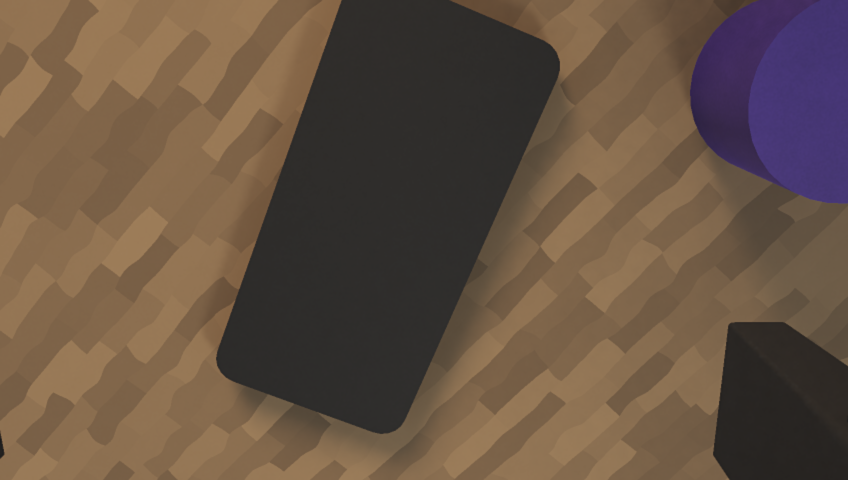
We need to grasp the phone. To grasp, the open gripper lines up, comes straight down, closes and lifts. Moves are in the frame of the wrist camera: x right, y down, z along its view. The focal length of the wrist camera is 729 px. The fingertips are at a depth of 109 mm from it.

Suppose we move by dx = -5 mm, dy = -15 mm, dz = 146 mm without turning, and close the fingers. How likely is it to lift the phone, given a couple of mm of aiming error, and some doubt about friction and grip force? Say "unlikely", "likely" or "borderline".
borderline

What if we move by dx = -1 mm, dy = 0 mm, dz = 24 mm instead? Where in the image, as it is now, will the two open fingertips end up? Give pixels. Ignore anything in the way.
(64, 364) and (660, 364)

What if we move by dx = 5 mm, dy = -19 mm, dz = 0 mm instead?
(28, 264) and (756, 263)

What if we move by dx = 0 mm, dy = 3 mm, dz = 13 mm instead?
(39, 391) and (687, 391)
